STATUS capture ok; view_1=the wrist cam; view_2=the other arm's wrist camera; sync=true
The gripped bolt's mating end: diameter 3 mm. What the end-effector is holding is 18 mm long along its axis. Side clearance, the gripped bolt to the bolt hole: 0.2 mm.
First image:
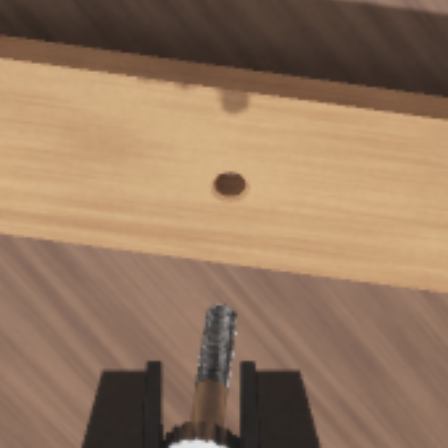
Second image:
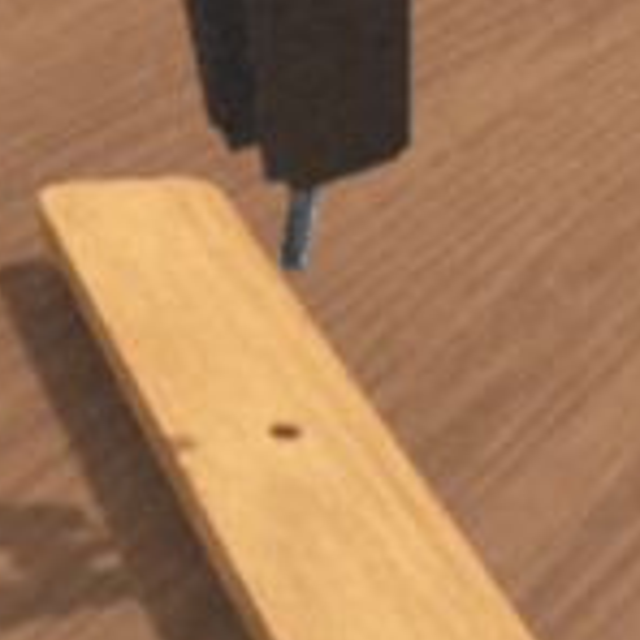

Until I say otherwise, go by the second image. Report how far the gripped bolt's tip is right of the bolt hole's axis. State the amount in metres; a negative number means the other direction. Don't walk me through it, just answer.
-0.0012
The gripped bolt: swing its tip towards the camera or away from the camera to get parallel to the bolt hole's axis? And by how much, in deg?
Towards, 4.1°
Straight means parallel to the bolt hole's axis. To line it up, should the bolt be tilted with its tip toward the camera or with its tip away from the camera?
Tilt it 4.1° with its tip toward the camera.
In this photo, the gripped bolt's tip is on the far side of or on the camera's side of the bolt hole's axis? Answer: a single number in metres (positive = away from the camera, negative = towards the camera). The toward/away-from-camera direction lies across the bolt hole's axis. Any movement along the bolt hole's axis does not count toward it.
-0.0014
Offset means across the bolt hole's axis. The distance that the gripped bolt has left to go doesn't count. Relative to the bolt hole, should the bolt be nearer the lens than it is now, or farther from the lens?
Farther
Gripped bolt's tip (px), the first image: (221, 314)
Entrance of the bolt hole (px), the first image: (229, 187)
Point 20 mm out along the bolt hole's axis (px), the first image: (227, 330)
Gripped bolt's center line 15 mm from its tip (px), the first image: (204, 443)
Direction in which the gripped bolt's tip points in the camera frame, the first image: [0.11, -0.49, 0.87]
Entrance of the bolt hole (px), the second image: (284, 429)
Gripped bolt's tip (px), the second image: (291, 263)
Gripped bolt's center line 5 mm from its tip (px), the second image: (298, 219)
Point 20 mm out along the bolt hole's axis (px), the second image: (304, 256)
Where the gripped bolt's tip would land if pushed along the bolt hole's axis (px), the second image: (271, 434)
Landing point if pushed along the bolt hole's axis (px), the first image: (224, 173)
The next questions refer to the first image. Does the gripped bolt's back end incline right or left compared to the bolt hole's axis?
Left
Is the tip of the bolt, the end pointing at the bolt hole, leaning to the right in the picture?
Yes
